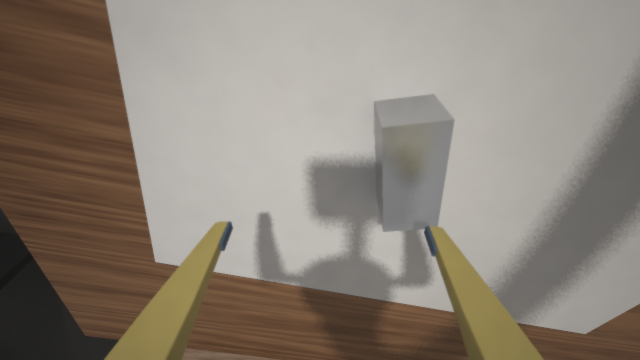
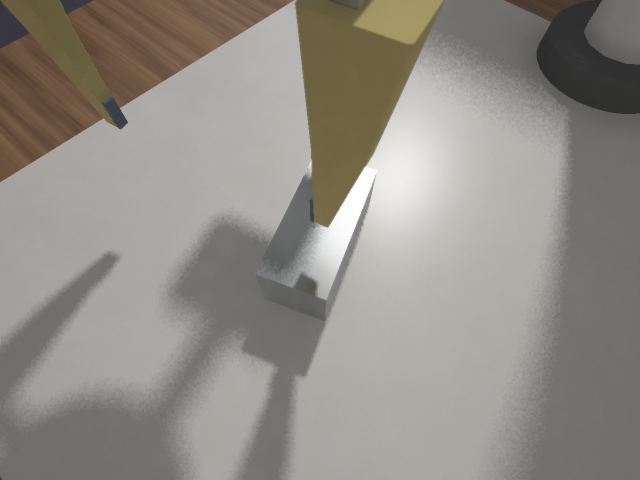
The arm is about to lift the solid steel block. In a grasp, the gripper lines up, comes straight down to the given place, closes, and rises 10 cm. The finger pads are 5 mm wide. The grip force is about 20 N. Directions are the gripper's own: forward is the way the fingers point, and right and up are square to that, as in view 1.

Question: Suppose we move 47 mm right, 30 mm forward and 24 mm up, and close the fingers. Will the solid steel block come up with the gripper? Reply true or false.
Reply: true

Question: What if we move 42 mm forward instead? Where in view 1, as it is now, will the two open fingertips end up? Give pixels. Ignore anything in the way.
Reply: [251, 174] and [406, 177]

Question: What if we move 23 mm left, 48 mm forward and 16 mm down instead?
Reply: [222, 188] and [363, 191]
